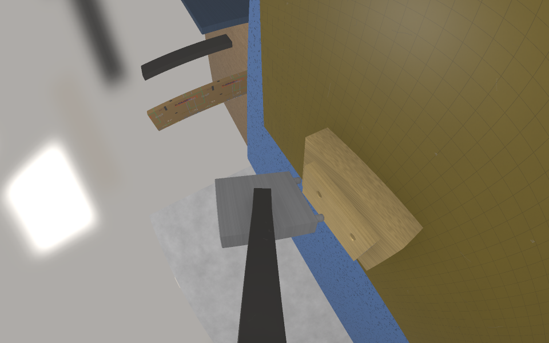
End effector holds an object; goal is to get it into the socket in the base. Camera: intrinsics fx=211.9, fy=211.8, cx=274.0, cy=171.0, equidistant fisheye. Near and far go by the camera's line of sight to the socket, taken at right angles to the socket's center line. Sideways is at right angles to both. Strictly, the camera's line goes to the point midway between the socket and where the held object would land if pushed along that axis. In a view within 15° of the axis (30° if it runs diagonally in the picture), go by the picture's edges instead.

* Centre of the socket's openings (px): (335, 215)
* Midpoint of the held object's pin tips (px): (310, 197)
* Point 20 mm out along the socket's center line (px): (314, 228)
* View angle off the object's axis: 67°
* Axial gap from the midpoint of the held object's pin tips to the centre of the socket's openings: 11.2 mm
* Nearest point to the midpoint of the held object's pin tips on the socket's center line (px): (323, 222)
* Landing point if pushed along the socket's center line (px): (322, 190)
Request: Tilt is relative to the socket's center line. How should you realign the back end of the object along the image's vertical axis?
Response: Tilt it down
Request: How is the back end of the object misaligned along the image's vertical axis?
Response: Tilted up
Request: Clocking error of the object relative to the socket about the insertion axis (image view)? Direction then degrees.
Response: CCW 16 deg
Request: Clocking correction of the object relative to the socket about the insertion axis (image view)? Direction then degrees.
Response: CW 16 deg
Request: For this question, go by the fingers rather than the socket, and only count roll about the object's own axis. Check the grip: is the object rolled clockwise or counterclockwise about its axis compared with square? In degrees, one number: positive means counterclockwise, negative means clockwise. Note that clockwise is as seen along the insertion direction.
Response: 1
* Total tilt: 20°
